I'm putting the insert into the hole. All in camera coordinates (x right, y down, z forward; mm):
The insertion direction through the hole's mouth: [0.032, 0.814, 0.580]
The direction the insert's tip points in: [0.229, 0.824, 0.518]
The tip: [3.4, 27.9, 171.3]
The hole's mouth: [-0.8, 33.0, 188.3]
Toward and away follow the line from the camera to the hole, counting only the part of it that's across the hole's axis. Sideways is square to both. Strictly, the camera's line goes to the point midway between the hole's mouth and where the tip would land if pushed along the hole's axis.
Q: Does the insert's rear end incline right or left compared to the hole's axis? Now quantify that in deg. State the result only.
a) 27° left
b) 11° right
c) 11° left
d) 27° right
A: c

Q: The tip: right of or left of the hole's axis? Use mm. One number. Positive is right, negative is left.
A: +4

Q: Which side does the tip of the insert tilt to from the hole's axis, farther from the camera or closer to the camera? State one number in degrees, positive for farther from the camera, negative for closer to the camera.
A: -4

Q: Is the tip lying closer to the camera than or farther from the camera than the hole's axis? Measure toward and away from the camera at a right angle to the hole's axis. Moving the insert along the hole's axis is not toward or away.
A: closer
